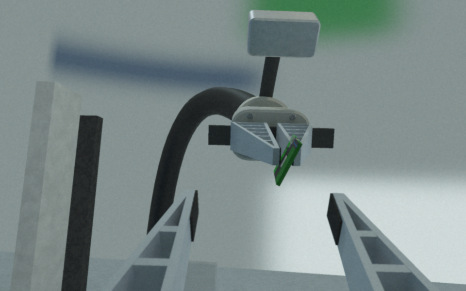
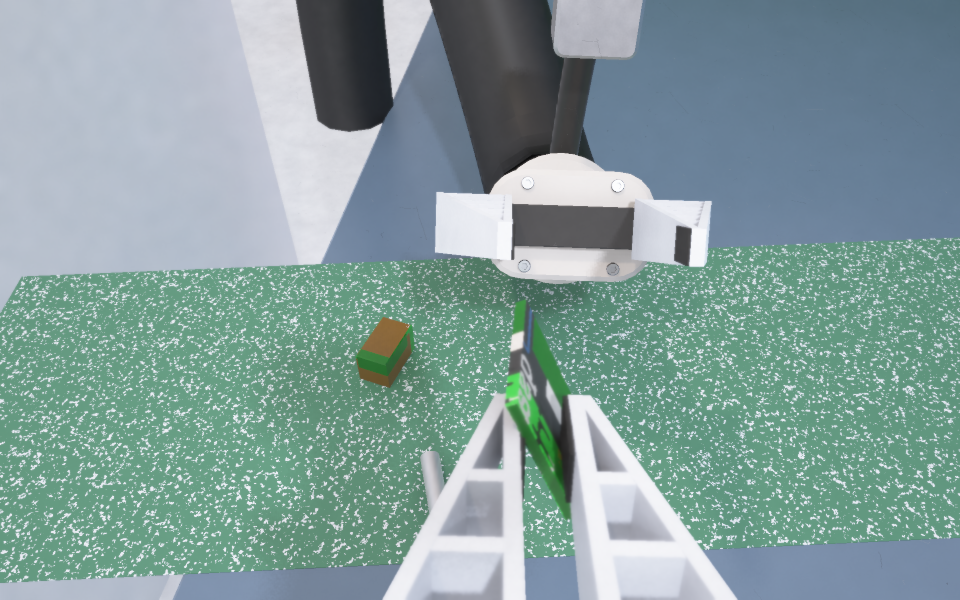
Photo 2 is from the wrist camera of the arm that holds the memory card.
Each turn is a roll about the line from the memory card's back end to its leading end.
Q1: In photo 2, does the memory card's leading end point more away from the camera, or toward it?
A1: away

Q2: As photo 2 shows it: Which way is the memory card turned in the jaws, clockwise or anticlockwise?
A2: anticlockwise
